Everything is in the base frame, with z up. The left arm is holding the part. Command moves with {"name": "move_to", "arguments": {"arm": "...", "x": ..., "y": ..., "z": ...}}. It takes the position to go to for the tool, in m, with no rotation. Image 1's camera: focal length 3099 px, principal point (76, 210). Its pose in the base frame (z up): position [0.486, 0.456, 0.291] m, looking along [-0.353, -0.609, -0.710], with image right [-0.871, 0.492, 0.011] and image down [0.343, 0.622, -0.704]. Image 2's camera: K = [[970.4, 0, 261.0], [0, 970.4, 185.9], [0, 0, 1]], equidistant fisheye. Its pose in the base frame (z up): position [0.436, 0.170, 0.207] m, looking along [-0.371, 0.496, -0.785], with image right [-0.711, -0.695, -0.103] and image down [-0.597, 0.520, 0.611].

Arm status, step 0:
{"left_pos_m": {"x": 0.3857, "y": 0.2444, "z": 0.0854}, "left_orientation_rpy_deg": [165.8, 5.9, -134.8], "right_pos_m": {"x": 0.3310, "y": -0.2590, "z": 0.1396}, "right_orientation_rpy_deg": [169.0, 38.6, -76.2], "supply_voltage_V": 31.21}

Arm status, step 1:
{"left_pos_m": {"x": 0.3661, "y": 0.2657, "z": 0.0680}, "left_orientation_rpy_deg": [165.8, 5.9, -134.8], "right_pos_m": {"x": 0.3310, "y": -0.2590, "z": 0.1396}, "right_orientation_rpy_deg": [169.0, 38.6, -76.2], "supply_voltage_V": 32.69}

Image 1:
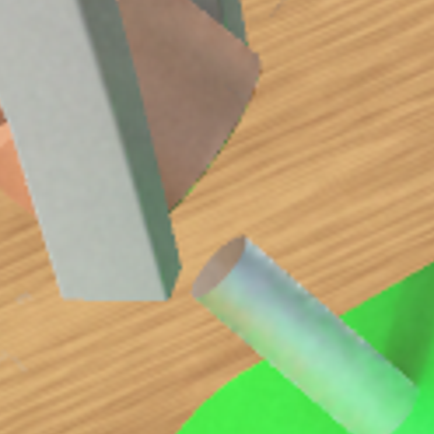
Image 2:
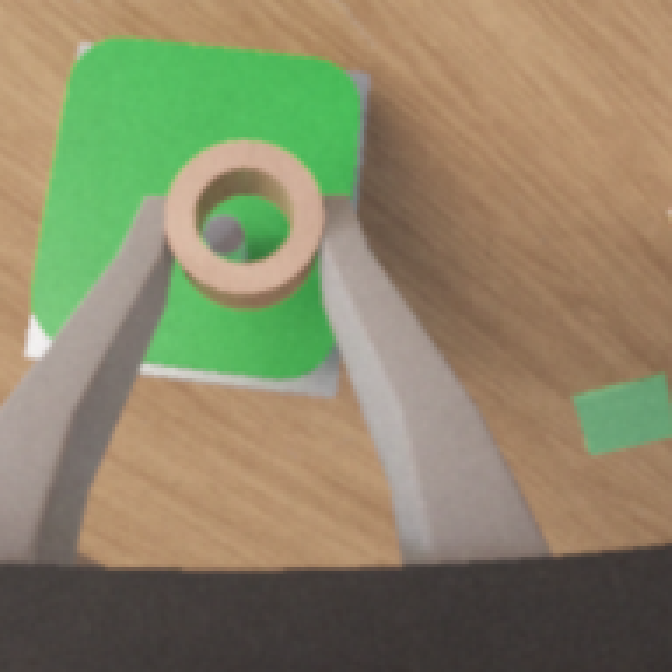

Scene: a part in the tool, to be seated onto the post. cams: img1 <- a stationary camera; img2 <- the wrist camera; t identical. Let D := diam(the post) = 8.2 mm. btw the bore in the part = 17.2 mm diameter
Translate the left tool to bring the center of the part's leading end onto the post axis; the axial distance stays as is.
{"name": "move_to", "arguments": {"arm": "left", "x": 0.3710, "y": 0.2680, "z": 0.0661}}
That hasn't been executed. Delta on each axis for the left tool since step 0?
{"x": -0.0196, "y": 0.0213, "z": -0.0174}
